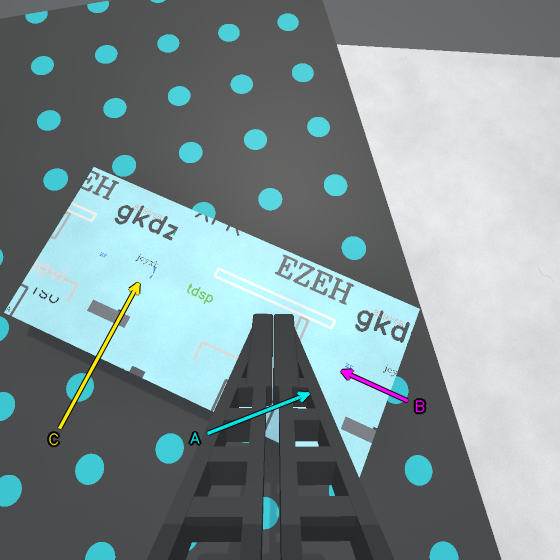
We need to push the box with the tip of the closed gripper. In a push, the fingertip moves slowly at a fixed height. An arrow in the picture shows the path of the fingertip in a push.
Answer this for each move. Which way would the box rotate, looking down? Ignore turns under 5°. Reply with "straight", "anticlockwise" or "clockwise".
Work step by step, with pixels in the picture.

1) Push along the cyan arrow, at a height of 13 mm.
Center of mass: (218, 312)
Path: (208, 433) to (307, 394)
Looking along the push, its line passes 62 mm right of the center of mass.
Pushing on the right turns it counterclockwise.
Answer: anticlockwise
